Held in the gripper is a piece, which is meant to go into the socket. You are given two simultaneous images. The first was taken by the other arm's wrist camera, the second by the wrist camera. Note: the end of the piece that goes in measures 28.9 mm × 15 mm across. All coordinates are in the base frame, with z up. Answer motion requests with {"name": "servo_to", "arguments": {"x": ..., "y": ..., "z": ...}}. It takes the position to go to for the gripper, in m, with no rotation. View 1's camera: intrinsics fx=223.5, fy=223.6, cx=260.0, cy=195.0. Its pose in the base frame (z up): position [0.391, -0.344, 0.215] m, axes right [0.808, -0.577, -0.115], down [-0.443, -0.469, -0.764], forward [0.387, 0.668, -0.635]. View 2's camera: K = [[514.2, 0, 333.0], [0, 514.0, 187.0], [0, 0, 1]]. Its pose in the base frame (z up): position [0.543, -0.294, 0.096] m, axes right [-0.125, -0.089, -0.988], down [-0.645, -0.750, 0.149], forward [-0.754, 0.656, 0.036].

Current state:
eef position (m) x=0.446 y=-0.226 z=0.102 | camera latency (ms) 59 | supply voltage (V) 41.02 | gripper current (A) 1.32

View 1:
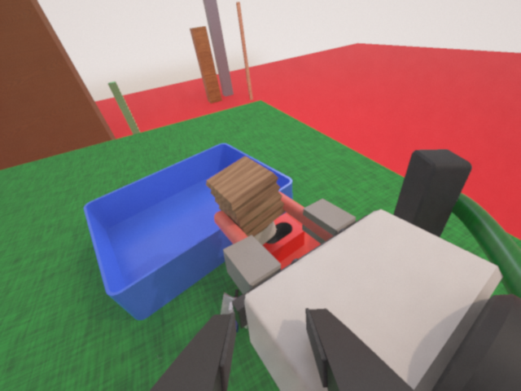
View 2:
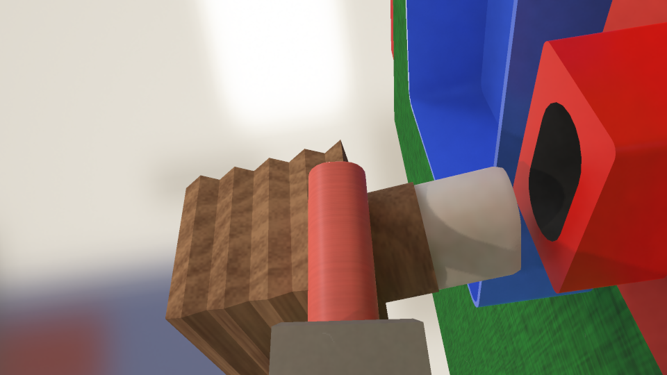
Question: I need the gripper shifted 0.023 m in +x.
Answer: {"name": "servo_to", "arguments": {"x": 0.469, "y": -0.226, "z": 0.102}}
